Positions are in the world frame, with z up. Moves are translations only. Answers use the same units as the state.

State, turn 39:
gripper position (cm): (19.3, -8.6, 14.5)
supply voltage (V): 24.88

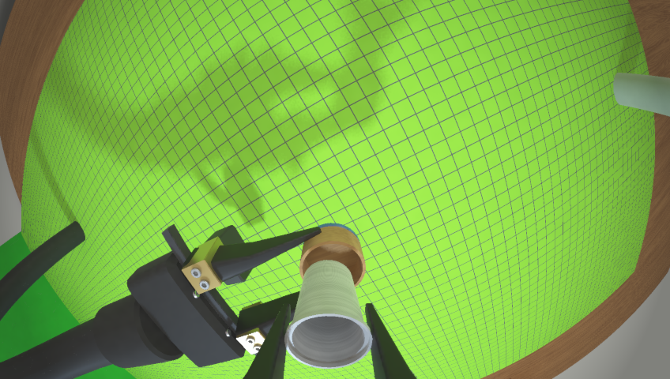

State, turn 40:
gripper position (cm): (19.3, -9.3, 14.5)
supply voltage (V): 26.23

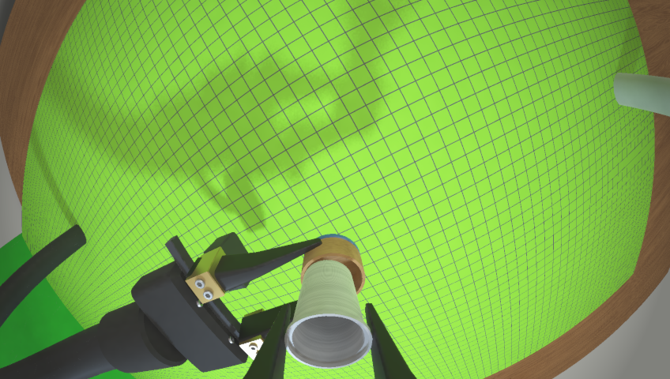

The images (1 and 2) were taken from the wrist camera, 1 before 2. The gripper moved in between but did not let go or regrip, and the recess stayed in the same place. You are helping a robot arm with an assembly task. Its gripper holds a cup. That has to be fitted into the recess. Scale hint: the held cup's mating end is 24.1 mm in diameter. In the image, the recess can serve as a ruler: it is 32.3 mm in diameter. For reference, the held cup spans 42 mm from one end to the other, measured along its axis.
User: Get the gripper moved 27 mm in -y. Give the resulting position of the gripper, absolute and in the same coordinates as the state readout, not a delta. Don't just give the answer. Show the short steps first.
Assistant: Now at (19.3, -9.3, 14.5)
Move by (0.0, -2.7, 0.0)
x: 19.3 + 0.0 = 19.3
y: -9.3 - 2.7 = -12.0
z: 14.5 + 0.0 = 14.5
=> (19.3, -12.0, 14.5)

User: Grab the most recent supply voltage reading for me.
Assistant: 26.23 V
